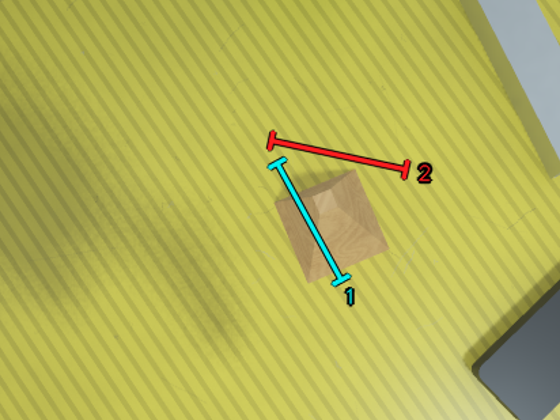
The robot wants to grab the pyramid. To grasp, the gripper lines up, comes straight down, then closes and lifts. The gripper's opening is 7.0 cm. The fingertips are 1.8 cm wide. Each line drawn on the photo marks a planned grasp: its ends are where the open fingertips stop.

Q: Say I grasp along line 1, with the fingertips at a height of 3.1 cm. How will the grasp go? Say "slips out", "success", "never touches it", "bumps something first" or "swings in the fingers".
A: success
